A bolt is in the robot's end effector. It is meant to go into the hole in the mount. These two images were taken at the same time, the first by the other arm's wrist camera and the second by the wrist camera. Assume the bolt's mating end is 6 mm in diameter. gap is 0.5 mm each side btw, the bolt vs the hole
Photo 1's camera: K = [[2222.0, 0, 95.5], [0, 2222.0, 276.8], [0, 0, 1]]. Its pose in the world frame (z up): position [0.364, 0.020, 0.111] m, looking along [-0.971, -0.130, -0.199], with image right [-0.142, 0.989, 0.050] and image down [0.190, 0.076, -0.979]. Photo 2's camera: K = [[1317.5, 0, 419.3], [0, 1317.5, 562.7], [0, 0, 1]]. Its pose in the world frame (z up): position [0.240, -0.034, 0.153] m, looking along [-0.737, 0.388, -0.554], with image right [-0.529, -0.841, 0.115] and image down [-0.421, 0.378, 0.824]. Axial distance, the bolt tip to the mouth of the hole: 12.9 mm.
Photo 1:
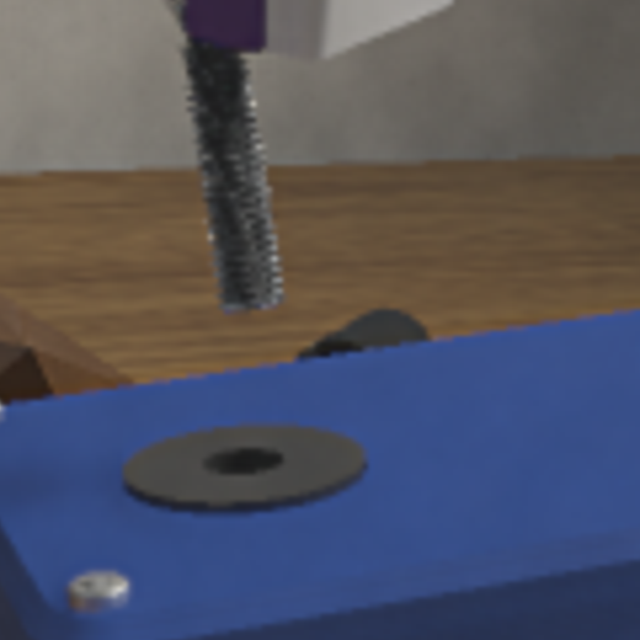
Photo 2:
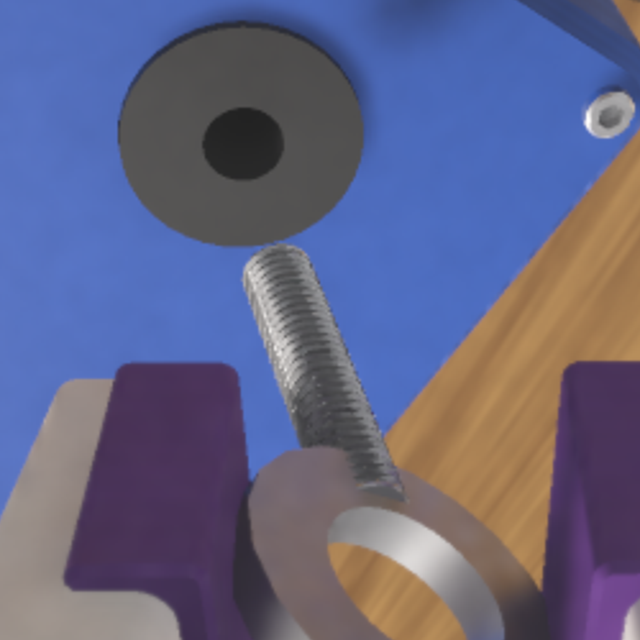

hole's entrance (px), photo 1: (243, 461)
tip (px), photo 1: (252, 304)
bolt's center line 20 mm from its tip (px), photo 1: (217, 74)
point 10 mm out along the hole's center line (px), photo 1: (234, 349)
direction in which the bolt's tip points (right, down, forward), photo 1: [0.16, 0.97, 0.16]
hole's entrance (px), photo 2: (243, 145)
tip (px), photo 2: (276, 272)
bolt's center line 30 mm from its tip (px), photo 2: (376, 532)
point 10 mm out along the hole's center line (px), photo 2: (257, 211)
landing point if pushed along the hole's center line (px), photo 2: (258, 183)
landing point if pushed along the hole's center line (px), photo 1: (263, 446)

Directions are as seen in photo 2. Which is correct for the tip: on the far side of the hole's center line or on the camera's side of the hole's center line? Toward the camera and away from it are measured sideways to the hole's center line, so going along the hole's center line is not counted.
far side

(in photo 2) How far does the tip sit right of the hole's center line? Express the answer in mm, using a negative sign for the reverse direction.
+0.5

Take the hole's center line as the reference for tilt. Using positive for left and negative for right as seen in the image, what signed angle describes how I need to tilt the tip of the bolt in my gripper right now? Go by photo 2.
-5.5°

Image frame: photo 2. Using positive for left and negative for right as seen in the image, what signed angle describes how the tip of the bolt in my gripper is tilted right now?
5.5°
